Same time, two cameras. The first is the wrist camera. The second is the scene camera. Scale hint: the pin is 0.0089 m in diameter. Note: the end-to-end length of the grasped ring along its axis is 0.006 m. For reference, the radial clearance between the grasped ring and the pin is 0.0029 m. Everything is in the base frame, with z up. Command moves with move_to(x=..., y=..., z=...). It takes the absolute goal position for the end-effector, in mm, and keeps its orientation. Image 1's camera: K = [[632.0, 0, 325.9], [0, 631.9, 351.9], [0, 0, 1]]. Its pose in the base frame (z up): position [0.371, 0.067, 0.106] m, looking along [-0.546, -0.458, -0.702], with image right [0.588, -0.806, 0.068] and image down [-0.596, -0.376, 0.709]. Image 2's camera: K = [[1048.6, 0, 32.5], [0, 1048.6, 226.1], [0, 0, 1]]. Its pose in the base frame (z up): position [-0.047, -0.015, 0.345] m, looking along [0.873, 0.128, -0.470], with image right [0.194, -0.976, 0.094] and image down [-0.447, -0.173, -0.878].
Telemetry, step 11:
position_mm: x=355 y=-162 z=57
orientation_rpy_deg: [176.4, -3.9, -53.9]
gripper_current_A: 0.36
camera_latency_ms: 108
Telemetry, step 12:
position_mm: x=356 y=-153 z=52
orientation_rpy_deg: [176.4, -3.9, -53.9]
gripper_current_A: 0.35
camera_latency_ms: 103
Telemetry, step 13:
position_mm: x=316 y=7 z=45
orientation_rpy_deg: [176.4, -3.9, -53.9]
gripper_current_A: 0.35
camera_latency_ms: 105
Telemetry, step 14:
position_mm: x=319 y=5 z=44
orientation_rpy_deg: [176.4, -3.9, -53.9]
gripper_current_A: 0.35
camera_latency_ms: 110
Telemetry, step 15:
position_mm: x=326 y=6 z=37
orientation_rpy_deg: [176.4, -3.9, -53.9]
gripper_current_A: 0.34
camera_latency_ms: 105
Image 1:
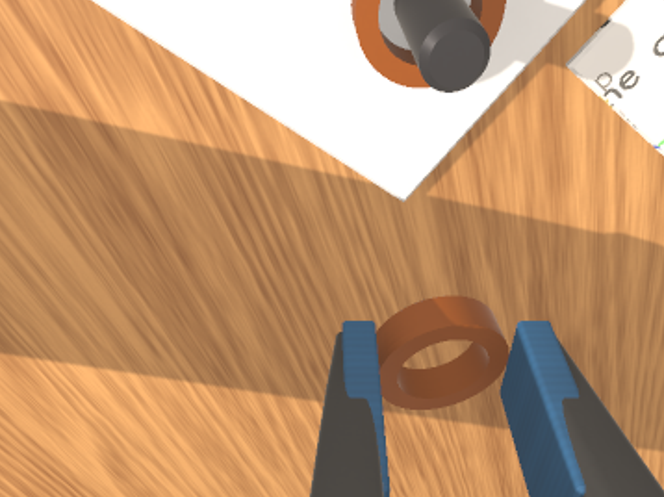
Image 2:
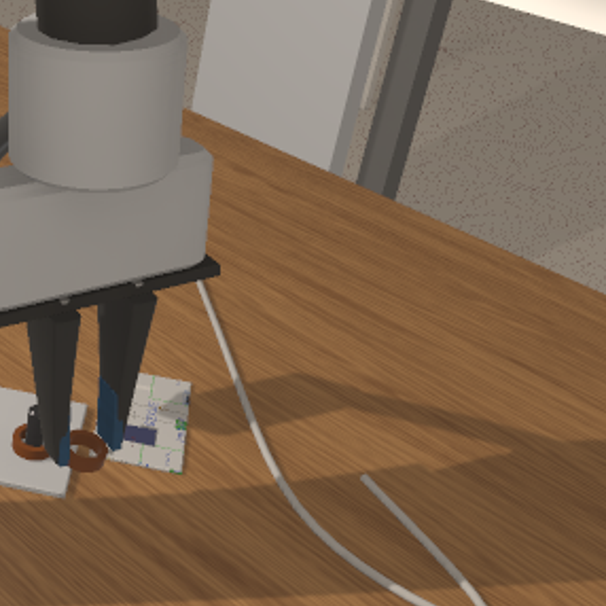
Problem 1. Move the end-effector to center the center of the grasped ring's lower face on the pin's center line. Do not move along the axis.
move_to(x=360, y=32, z=37)
